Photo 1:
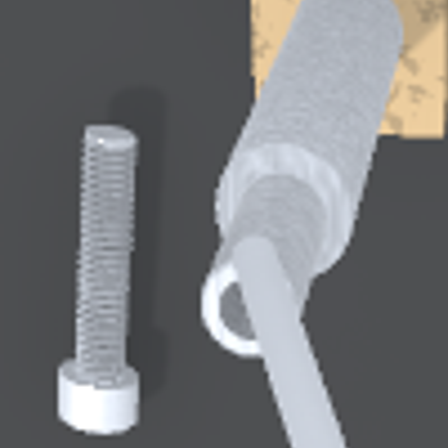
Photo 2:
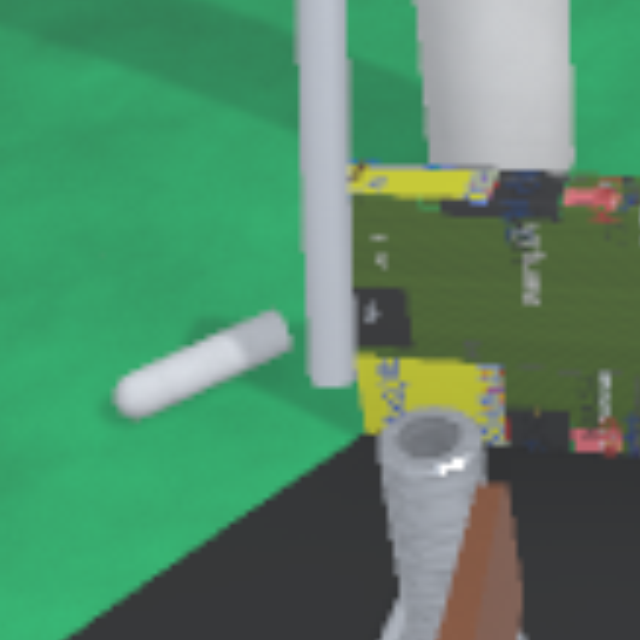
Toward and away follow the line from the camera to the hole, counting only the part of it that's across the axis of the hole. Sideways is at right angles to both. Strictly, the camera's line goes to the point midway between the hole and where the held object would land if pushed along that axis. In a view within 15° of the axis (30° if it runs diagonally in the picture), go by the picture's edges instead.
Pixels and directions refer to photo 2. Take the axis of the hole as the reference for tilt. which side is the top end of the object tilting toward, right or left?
right

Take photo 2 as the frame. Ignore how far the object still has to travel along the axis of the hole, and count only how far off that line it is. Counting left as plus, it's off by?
9 mm

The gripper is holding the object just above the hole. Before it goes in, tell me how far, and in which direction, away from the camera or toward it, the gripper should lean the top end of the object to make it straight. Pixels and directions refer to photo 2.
17 degrees, toward the camera

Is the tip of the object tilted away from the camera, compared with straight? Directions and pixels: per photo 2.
No
